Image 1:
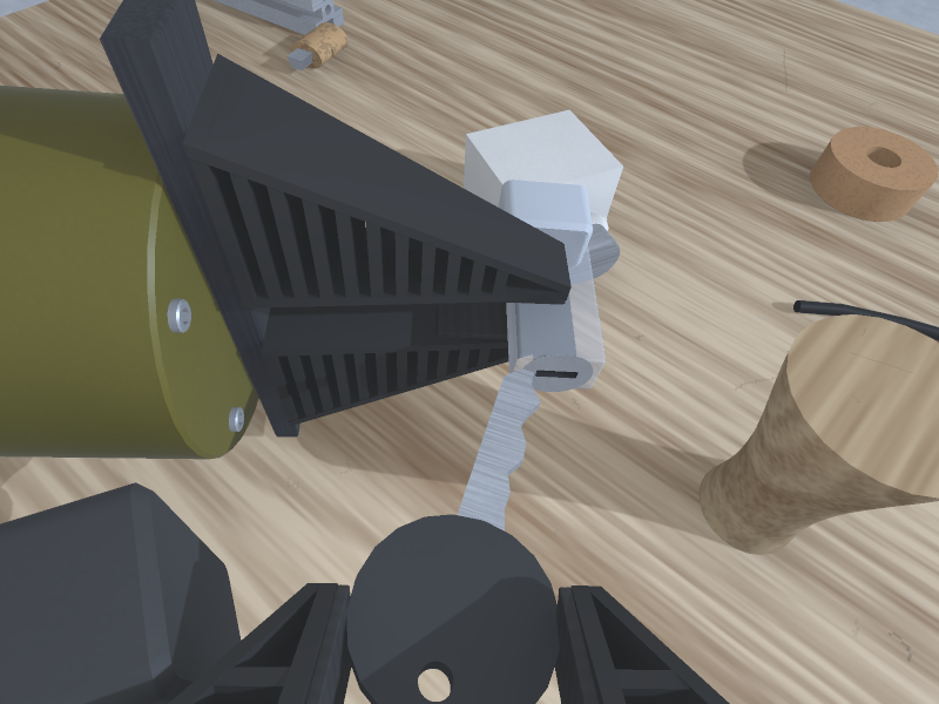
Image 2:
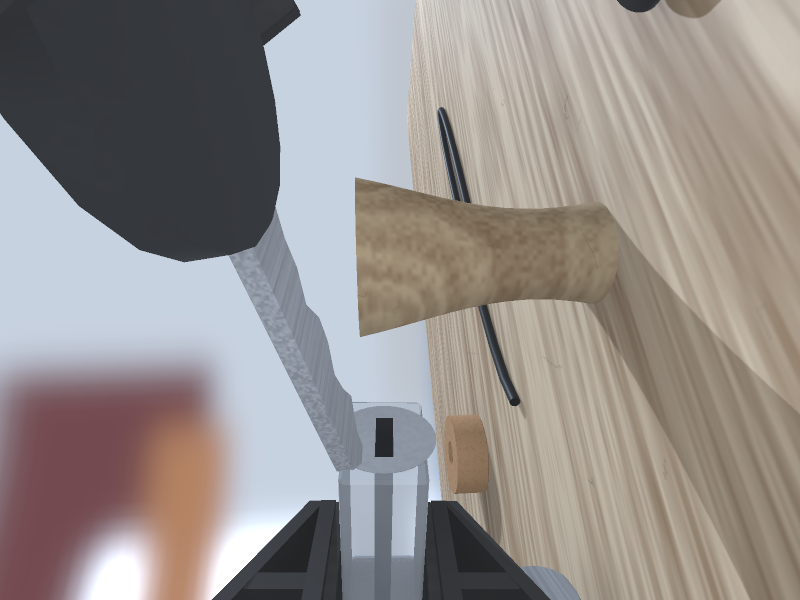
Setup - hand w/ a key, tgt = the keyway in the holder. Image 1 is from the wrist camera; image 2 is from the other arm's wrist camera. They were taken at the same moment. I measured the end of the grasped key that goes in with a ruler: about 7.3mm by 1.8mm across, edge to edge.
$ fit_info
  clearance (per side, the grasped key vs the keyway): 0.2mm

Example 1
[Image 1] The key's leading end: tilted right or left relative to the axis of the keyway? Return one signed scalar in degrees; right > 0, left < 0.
14
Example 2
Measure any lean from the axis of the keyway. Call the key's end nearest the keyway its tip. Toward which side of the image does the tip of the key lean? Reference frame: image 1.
Right
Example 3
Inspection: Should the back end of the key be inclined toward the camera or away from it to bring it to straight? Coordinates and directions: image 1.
The back end should be inclined 16° away from the camera.
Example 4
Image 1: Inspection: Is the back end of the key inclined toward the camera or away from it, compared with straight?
The back end is inclined 16° toward the camera.
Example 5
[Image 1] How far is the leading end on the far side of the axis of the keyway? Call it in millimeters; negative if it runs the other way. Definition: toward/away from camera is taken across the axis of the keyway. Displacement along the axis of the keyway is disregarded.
-5
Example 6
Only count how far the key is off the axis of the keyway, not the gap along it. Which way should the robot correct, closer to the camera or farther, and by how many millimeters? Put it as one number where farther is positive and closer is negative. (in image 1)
+5 mm
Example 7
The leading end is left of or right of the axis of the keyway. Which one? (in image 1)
Left
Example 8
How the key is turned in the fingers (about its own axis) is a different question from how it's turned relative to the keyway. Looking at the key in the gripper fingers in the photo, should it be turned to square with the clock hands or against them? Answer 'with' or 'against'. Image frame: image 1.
against
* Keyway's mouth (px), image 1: [556, 374]
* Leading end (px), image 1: [526, 374]
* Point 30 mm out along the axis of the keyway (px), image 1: [572, 538]
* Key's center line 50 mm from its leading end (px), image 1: [438, 670]
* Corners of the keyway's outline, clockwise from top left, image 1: [537, 369], [578, 372], [575, 378], [534, 376]
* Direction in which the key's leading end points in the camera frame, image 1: [0.28, -0.66, 0.70]
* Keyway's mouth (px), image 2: [384, 436]
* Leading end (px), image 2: [354, 455]
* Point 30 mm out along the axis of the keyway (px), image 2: [387, 202]
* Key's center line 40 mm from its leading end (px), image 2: [196, 94]
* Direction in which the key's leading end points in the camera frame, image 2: [0.18, 0.75, 0.64]
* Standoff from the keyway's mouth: 2 mm
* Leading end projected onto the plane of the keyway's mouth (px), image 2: [354, 471]
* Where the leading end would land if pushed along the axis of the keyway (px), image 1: [525, 362]
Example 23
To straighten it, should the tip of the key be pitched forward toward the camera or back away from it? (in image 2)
The tip should be pitched forward toward the camera.
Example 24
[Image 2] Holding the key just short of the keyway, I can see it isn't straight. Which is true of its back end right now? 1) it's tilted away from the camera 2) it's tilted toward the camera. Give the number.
2
